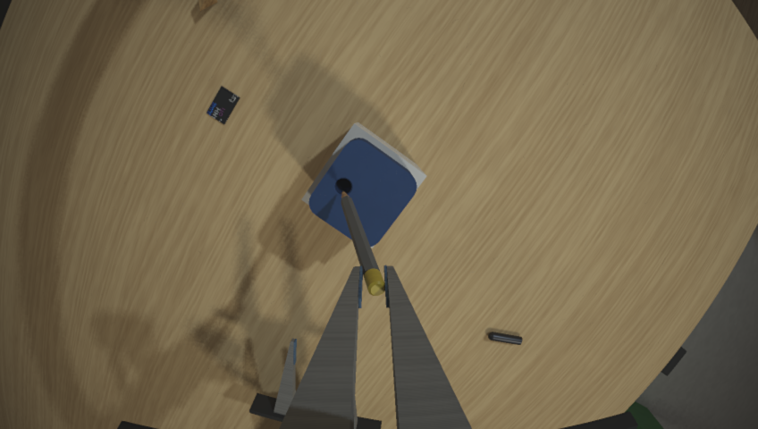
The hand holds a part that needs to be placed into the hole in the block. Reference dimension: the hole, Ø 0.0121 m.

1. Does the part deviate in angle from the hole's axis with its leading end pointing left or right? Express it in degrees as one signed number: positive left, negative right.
11.1

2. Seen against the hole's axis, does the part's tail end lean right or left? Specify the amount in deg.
11.1° right

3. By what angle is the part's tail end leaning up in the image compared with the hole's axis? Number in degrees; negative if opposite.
-9.8

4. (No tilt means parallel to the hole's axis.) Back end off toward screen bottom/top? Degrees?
Toward screen bottom, 9.8°

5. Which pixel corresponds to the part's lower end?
(342, 190)

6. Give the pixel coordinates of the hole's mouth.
(343, 186)

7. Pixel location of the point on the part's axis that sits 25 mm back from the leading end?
(347, 204)

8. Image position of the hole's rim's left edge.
(334, 186)

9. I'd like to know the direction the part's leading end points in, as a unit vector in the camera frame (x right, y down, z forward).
[-0.21, -0.41, 0.89]

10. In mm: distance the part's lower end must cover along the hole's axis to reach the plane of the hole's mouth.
Unclear when looking along the axis: about 0 to 16 mm. A look from the side would settle it.

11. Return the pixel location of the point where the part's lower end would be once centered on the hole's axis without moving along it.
(342, 188)

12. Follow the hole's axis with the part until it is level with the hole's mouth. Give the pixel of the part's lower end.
(343, 188)
